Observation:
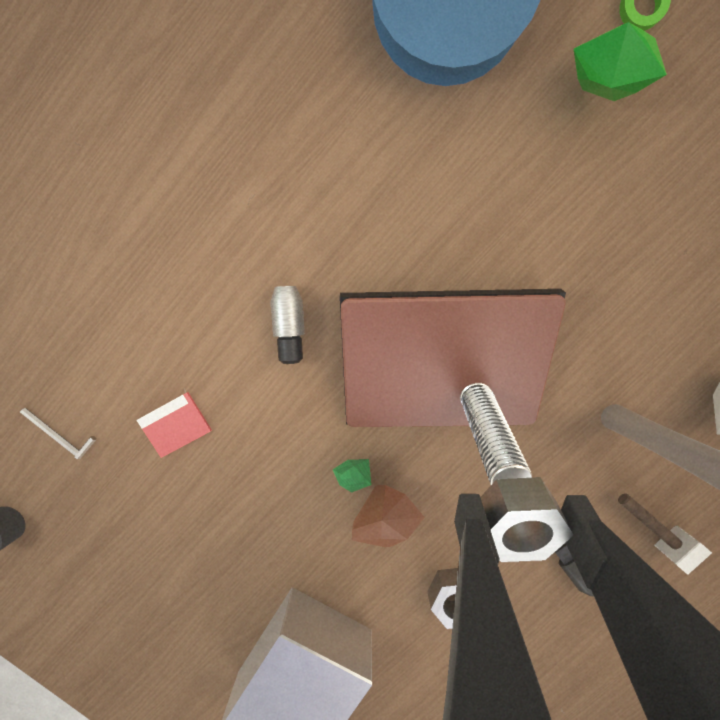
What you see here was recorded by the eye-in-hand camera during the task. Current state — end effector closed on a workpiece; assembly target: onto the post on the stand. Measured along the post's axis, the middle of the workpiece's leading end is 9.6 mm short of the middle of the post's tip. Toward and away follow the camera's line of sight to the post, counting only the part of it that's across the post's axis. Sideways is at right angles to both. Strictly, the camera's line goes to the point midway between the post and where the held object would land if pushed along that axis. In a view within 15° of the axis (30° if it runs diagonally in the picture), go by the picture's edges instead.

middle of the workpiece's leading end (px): (514, 503)
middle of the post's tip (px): (511, 481)
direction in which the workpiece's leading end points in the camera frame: [0.01, -0.50, 0.87]
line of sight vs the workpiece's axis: 52 degrees
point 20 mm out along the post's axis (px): (530, 527)
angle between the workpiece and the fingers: 0 degrees
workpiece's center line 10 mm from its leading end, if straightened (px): (523, 527)
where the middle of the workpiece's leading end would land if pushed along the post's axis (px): (505, 482)
